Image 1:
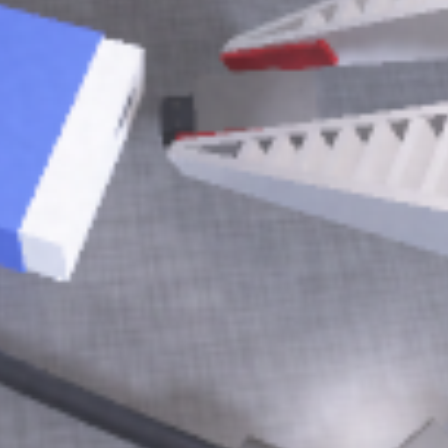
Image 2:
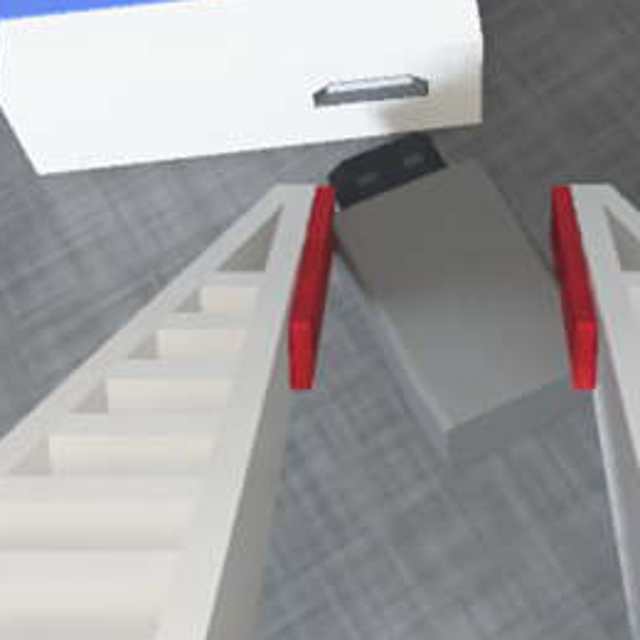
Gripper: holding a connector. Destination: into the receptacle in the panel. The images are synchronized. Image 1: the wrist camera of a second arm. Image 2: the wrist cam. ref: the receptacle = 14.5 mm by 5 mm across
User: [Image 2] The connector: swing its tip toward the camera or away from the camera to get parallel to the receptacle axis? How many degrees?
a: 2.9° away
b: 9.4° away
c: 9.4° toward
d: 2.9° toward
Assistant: c
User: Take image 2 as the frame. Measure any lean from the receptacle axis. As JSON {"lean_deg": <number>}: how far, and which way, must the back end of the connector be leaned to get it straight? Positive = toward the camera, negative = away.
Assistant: {"lean_deg": -9.4}
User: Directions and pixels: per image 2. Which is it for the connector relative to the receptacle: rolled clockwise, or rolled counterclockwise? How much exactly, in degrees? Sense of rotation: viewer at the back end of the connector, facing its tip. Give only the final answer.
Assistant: Clockwise, 0.8°
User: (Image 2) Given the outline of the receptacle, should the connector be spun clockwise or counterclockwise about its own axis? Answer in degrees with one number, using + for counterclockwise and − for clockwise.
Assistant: 0.8
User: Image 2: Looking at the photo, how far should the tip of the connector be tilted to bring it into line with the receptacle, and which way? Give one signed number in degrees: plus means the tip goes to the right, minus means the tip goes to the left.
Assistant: 18.6°
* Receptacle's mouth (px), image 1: [125, 110]
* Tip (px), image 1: [161, 120]
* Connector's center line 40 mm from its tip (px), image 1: [316, 106]
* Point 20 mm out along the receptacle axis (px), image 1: [199, 131]
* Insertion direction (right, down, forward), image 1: [-0.95, -0.25, 0.17]
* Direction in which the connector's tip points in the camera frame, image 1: [-0.99, 0.10, 0.10]
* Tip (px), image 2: [377, 156]
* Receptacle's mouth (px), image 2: [370, 90]
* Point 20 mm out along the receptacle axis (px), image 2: [385, 228]
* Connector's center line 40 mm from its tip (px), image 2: [524, 414]
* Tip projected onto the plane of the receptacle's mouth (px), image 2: [370, 90]
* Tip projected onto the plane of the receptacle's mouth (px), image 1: [125, 110]
